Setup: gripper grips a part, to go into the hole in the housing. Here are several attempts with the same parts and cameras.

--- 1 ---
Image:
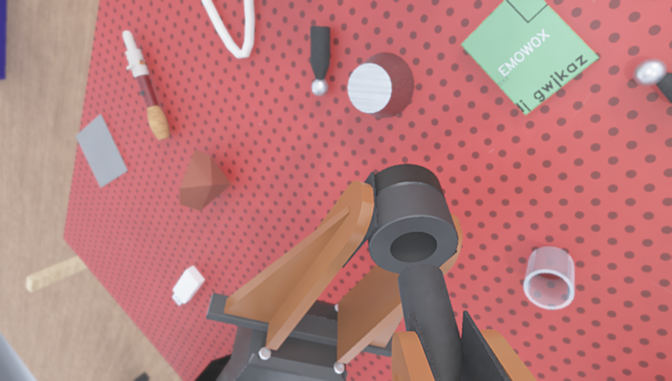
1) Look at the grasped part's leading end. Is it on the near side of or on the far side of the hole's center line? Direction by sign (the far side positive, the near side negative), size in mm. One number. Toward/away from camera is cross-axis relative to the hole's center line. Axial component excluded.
0.0
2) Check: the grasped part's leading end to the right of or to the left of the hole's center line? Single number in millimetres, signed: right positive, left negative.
0.0
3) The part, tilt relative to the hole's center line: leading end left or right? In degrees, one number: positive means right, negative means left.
0
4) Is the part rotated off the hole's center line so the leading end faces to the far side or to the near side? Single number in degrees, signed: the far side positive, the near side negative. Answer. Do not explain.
0
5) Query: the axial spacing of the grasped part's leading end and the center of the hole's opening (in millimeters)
10.1 mm

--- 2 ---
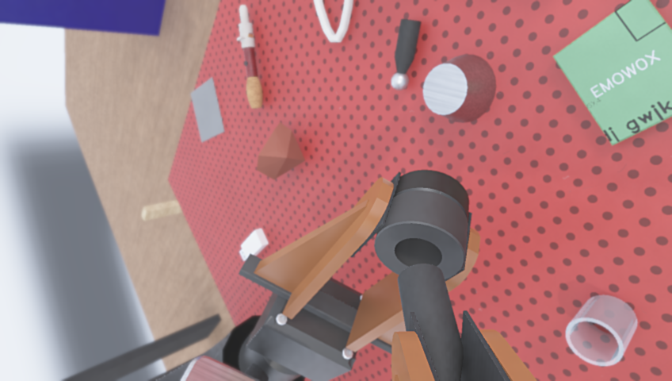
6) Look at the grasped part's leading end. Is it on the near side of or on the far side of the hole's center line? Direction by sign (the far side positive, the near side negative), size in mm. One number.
-1.1
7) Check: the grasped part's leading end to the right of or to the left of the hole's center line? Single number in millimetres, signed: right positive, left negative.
1.6
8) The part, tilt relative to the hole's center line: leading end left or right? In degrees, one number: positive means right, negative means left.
-18
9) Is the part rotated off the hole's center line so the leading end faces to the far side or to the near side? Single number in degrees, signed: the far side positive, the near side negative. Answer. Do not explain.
1
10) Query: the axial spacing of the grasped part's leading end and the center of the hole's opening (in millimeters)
8.2 mm

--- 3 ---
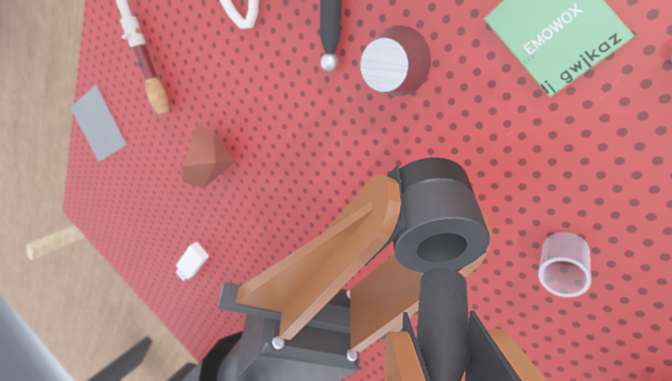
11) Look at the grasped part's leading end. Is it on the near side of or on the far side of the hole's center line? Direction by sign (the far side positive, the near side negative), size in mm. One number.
5.0
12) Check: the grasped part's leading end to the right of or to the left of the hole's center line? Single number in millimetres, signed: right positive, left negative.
-1.8
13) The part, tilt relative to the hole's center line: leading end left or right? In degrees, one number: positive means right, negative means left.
10
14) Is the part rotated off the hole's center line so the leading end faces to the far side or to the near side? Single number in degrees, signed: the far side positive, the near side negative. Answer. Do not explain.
14
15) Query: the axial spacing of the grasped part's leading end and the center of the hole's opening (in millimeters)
7.2 mm

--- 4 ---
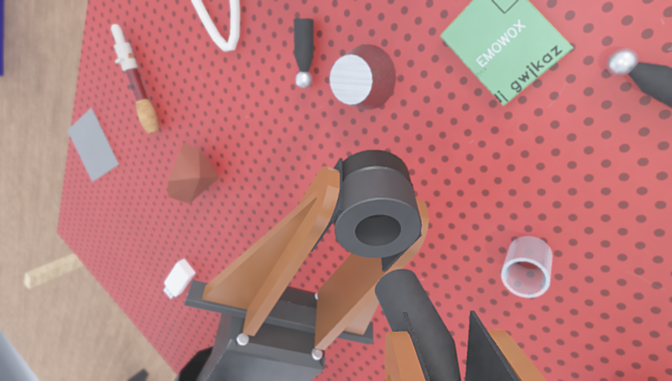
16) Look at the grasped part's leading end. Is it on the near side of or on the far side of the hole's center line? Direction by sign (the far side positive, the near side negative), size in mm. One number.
4.4
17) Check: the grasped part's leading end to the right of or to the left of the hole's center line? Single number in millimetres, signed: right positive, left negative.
2.5
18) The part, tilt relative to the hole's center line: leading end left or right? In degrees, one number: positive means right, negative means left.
-15
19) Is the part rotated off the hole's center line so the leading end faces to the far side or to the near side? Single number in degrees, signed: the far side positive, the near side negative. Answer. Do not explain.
3
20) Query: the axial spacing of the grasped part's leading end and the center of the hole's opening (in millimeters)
15.7 mm

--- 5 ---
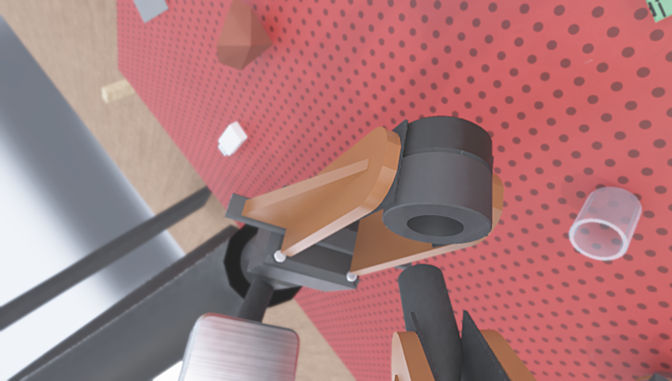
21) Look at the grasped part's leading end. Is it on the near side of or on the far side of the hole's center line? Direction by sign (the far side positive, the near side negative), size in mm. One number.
14.6
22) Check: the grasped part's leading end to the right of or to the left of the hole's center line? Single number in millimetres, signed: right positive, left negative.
-2.7
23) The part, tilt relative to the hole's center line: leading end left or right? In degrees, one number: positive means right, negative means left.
-14
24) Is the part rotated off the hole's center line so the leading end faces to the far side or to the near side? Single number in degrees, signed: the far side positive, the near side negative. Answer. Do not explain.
22
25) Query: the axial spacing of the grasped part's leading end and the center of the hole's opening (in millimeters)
8.8 mm

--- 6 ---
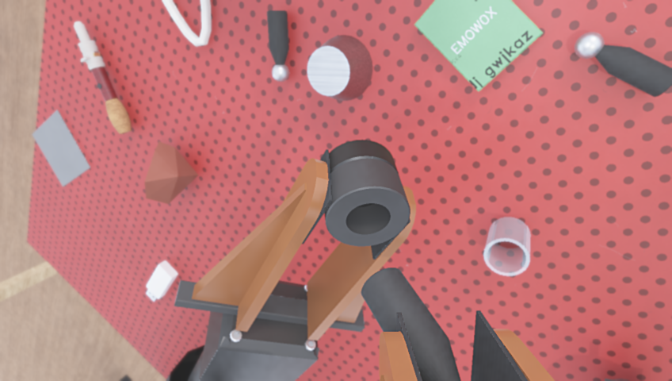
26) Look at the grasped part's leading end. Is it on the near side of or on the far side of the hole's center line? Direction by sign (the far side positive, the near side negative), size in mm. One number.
1.9
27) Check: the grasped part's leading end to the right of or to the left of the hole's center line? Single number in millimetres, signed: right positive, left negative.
-0.4
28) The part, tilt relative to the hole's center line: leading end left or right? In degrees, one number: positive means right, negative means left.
-19
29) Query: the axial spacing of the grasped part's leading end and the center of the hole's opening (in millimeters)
20.6 mm

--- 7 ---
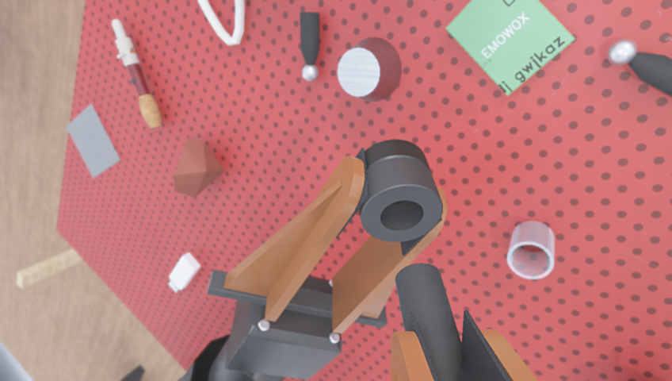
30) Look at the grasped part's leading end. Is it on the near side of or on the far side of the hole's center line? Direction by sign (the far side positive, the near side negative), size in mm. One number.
-0.5
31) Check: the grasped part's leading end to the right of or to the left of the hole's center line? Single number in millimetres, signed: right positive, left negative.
0.3
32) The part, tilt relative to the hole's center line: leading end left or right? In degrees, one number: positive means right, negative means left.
0
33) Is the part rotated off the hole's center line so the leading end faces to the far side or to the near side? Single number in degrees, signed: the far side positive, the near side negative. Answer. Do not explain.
0
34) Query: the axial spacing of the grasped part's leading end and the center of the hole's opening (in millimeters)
22.4 mm

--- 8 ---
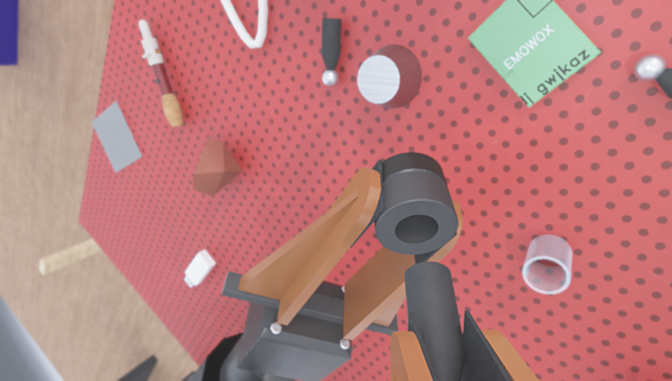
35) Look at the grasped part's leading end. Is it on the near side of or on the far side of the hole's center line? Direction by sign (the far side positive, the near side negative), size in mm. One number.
-5.1
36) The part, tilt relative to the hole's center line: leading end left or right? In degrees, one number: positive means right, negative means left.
3
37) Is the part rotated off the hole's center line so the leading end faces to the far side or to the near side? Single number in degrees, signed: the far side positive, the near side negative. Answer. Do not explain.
-2
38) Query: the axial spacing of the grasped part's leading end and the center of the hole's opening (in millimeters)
19.9 mm
